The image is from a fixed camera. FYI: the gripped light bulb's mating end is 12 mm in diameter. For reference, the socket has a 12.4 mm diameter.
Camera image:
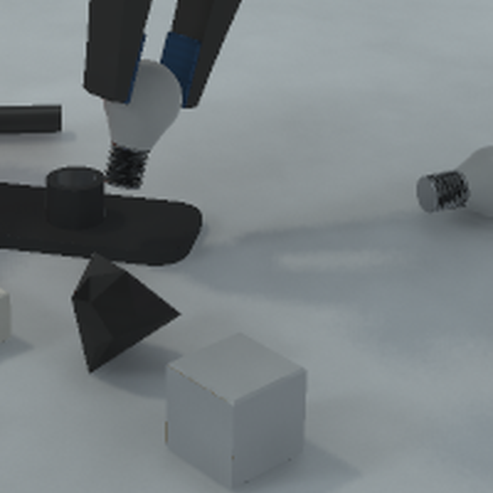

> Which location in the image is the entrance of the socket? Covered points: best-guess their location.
(75, 178)
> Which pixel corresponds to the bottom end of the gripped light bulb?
(121, 184)
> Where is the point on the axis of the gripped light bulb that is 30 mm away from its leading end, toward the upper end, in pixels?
(145, 85)
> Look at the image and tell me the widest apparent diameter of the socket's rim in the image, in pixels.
41 px
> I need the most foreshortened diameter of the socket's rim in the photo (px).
17 px
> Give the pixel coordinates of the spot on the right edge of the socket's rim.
(96, 177)
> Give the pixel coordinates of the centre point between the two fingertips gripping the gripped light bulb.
(140, 101)
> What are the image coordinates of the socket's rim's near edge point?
(75, 186)
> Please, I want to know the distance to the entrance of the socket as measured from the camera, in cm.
47.5 cm
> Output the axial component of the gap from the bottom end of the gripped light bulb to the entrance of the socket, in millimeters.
5.4 mm
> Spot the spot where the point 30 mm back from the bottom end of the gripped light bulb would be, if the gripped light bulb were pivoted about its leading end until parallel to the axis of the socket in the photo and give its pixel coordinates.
(121, 88)
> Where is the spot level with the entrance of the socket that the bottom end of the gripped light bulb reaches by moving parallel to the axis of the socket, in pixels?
(121, 201)
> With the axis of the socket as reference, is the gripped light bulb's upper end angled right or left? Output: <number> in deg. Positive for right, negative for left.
14
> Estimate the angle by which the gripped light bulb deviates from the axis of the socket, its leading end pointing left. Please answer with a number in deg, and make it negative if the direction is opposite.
14
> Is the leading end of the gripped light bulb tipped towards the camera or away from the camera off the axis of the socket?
Towards
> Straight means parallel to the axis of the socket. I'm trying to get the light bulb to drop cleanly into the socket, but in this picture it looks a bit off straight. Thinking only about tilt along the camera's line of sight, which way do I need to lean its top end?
Toward the camera
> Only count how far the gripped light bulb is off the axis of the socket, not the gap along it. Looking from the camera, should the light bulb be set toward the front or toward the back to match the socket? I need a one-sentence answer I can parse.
It should be set toward the back.
